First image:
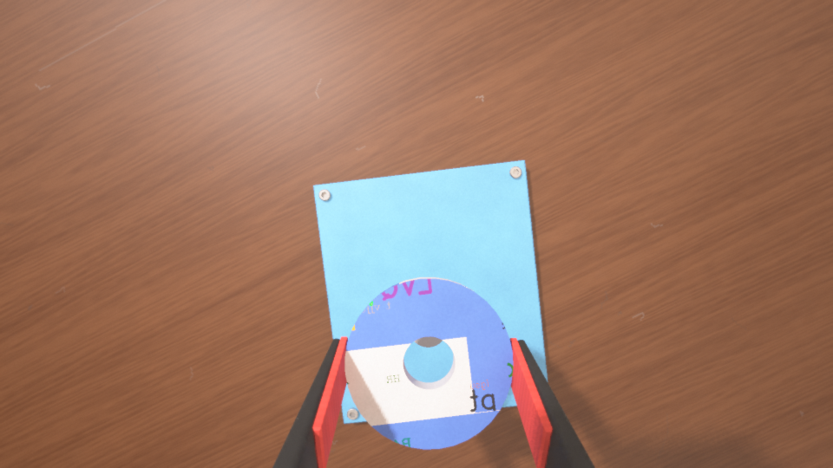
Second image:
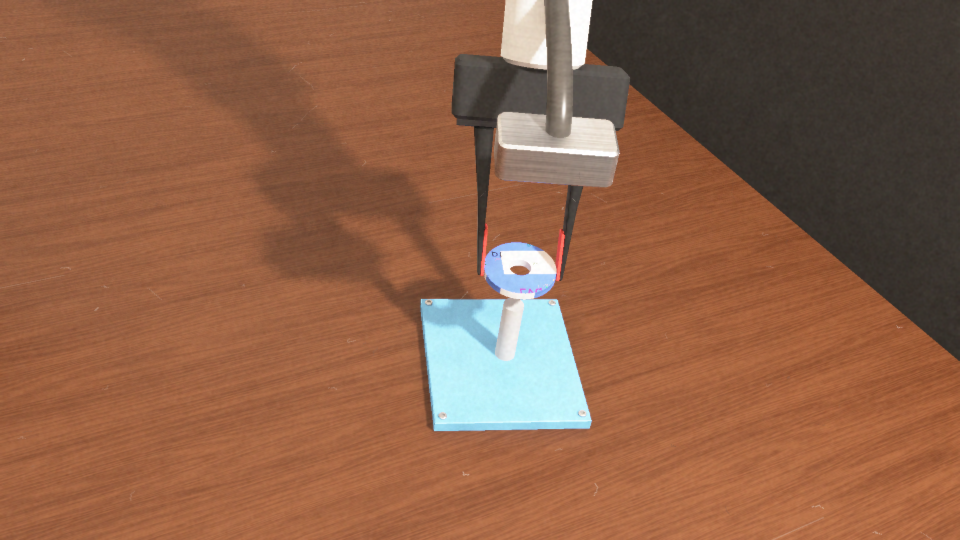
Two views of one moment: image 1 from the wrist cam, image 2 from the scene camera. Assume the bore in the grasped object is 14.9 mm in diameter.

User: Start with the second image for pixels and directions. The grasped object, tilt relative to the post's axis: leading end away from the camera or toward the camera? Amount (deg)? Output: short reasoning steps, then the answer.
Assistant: If it were straight, the grasped object would be seen about 51° from end-on
It's seen about 46° from end-on
Its back end leans 51 - 46 = 5° toward the camera, so its leading end points away from the camera
Final answer: away, 5°
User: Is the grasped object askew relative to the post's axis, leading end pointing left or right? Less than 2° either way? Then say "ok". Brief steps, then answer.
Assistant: Leading end at x=519, y=273
10 mm back along its center line: x=521, y=262
If it were straight, that would be at x=521, y=261
The difference has a component of 0.2 px left
At about 1.53 px/mm, that's 0.2 / 1.53 = 0.1 mm
Its back end leans asin(0.1 / 10) = 1° that way, so its leading end points right
Final answer: ok
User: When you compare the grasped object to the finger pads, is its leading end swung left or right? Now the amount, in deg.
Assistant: Hard to tell from this view: probably between 5° left and 24° right. A closer look or another angle would help.
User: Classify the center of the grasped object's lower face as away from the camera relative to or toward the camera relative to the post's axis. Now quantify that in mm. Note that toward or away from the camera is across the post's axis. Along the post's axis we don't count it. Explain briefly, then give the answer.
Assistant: The second image: leading end at x=519, y=273, post at x=513, y=304
The first image: leading end at x=428, y=357, post at x=427, y=328
Let g be the gap along the axis, d the offset away from the second image's camera, and s the offset to the right in the second image
s ≈ -0.1 mm
In the second image it looks 20.9 mm out along the axis: 0.76 g + 0.65 d = 20.9
In the first image it looks 8.3 mm out along the axis: 0.3 g + 0.94 d - 0.16 s = 8.3
Solving: g = 27.5 mm, d = 0.0 mm
Final answer: 0.0 mm
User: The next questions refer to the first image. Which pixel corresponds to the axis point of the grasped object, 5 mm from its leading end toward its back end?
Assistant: x=429, y=362
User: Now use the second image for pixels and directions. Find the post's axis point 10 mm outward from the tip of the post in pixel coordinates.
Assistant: x=515, y=293
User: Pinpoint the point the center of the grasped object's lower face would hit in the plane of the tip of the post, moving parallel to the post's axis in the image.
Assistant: x=513, y=304
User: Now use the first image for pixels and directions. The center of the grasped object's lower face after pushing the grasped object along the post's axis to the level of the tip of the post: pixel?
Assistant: x=428, y=329
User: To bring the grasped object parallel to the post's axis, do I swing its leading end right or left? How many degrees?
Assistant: right, 1°
